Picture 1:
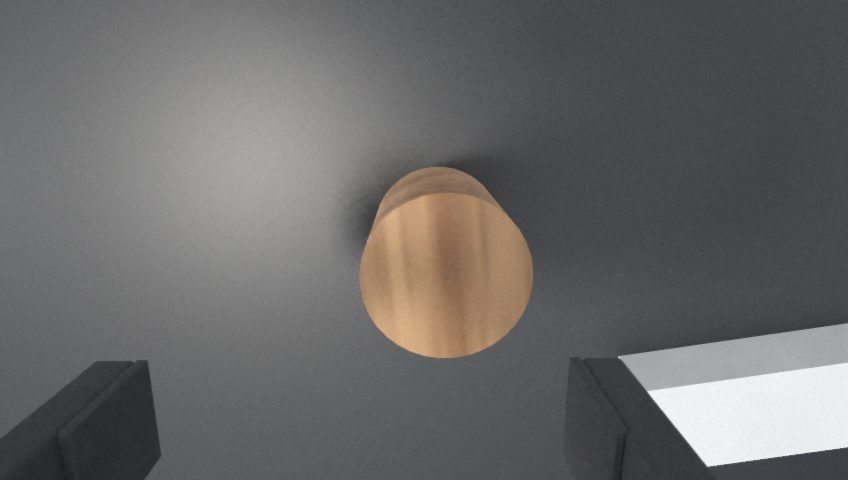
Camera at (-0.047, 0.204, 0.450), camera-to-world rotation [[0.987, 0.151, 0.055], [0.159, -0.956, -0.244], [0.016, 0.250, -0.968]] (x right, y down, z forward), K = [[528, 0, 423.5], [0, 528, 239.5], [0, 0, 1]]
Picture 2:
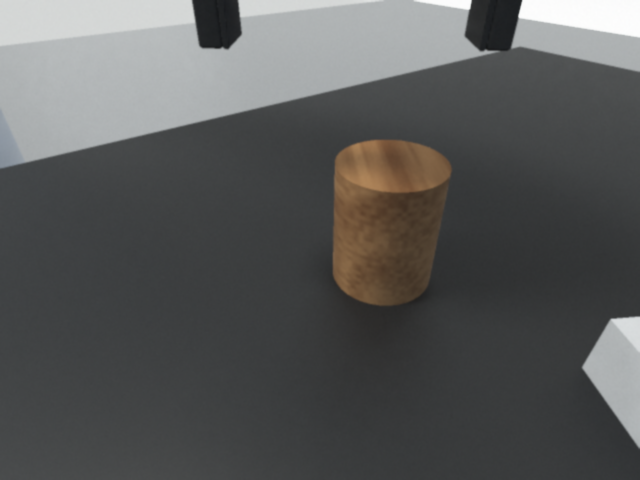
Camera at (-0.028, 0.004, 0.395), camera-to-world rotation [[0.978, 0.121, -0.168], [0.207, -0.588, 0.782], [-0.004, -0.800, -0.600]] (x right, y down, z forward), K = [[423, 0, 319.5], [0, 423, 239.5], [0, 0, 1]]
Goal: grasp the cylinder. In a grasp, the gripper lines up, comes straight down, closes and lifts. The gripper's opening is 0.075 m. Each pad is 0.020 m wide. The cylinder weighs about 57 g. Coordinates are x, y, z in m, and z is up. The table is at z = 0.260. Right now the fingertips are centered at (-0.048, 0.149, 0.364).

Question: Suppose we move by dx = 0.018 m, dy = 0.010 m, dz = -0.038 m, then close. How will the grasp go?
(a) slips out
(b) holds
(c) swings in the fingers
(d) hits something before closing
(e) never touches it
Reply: e
